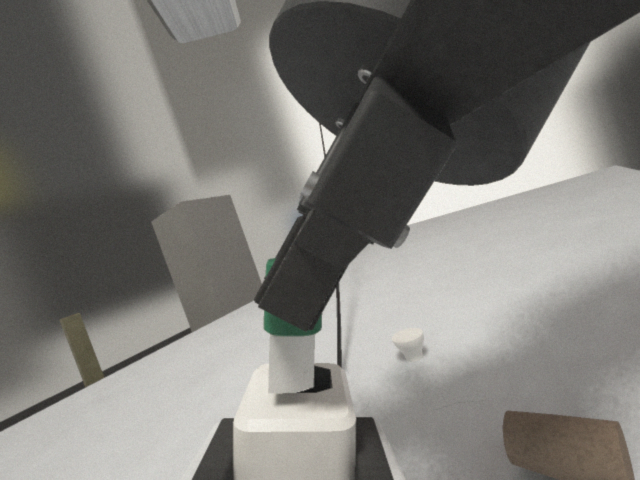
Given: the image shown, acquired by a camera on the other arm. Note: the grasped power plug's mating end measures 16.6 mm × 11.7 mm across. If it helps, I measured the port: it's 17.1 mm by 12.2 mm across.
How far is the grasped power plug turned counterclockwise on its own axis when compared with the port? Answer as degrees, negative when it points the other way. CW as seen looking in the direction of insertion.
5
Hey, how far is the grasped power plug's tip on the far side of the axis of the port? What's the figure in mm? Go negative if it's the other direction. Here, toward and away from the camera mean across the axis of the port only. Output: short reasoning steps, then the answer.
Tip at (290, 377), port at (311, 378)
Gap along the axis ≈ 4.0 mm
Pushed straight in, it lands at (290, 391)
Its miss has a component of 12.6 px towards the camera
Scale that way ≈ 1.72 px/mm
Offset = 12.6 / 1.72 = 7.3 mm
=> -7.3
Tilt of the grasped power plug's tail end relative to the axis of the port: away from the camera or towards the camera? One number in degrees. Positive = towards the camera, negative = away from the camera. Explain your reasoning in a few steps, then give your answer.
Tip at (290, 377)
10 mm back along its center line: (292, 342)
If it were straight, that would be at (291, 342)
The difference has a component of 0.2 px towards the camera
At about 1.33 px/mm, that's 0.2 / 1.33 = 0.2 mm
Its tail end leans asin(0.2 / 10) = 1° that way, so its tip points away from the camera
=> 1
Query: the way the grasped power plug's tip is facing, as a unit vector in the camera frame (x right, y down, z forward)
[-0.03, 1.00, 0.05]
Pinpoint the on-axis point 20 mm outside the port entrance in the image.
(312, 313)
